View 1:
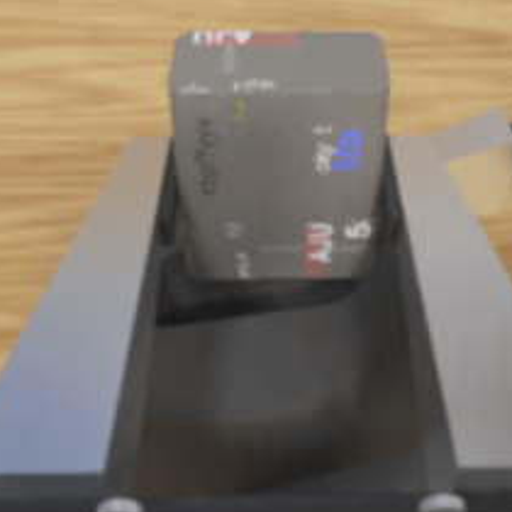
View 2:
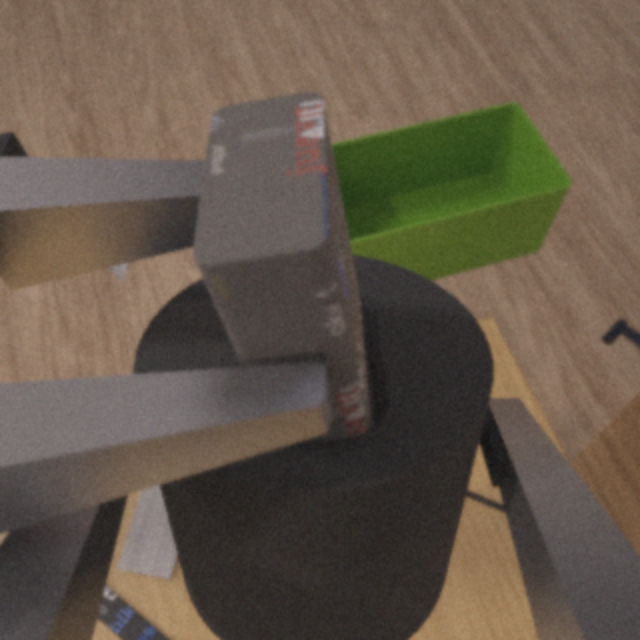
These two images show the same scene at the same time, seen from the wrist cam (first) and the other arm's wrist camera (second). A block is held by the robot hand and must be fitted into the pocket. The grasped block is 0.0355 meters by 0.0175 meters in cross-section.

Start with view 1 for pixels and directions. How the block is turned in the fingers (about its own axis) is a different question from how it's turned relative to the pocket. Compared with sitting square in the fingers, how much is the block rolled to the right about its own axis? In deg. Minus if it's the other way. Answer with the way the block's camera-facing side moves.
0
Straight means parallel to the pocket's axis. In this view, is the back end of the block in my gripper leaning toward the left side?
No
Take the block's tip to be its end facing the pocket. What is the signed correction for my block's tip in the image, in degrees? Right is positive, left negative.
8°
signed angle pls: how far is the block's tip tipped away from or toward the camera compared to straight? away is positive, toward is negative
+12°
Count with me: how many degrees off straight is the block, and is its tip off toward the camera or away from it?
12 degrees, away from the camera.
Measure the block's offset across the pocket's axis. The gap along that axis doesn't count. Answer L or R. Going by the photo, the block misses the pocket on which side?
R
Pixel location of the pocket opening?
(248, 269)
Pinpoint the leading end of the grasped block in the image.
(280, 243)
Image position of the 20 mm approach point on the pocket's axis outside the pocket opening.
(227, 187)
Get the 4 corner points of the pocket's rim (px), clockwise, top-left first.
(156, 248), (348, 219), (356, 295), (138, 325)
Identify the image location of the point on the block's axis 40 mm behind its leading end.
(279, 79)
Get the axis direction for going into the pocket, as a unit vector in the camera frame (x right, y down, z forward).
[0.18, 0.88, 0.44]
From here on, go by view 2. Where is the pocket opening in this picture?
(316, 353)
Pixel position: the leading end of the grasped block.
(319, 359)
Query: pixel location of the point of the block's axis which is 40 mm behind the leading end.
(270, 191)
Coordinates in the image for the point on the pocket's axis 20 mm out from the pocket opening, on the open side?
(315, 271)
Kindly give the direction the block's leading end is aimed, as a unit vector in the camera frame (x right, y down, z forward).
[0.17, 0.60, 0.78]
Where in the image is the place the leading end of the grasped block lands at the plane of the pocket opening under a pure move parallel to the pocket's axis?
(319, 377)
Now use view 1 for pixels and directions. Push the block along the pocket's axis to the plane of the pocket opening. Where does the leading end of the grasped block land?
(284, 262)
